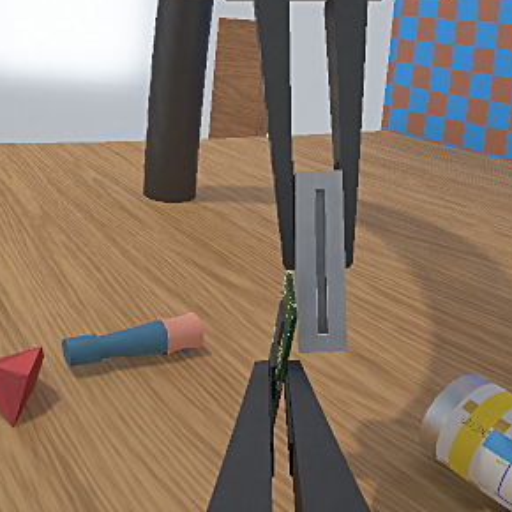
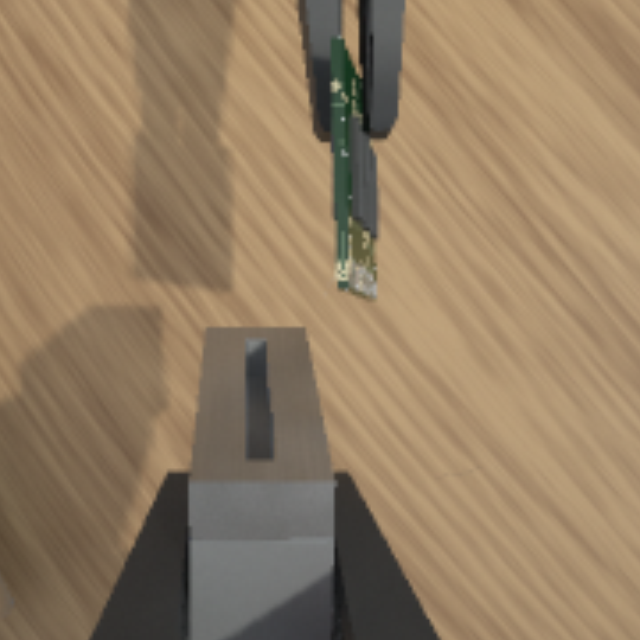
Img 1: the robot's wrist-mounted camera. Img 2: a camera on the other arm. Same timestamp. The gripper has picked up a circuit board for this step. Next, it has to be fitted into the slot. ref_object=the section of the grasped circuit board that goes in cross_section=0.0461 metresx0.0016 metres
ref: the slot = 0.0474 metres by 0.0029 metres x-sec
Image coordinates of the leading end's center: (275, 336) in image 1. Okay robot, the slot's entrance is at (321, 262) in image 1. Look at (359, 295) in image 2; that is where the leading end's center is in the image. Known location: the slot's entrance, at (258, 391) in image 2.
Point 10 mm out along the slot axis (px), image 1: (324, 263)
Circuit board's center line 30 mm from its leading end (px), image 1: (278, 385)
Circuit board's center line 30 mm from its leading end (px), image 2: (353, 98)
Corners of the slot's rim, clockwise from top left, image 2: (246, 339), (266, 339), (274, 460), (247, 460)
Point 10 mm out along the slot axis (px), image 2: (258, 318)
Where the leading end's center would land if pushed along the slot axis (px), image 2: (358, 339)
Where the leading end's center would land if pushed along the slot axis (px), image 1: (275, 332)

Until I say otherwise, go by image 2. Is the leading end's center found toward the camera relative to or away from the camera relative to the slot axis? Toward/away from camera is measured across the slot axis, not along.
Away

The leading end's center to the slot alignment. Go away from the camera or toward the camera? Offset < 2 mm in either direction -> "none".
Toward

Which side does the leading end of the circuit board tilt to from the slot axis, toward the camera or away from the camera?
Toward

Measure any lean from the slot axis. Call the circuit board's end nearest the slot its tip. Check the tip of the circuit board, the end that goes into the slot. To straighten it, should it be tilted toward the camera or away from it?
Away from it

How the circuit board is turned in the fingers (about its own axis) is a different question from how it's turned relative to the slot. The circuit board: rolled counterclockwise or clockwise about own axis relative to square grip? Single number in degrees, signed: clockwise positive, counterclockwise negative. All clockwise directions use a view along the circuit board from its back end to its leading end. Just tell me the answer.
11

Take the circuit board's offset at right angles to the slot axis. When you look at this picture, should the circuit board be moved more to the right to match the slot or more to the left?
left

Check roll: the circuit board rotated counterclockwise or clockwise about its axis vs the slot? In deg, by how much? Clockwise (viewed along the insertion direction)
Clockwise, 11°

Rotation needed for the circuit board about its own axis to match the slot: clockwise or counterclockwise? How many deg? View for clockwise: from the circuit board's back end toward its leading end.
Counterclockwise, 11°

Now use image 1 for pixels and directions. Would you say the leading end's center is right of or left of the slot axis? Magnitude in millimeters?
Left, 15 mm

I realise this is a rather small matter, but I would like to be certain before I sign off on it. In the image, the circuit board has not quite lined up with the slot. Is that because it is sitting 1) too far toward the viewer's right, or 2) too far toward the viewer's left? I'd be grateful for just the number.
2
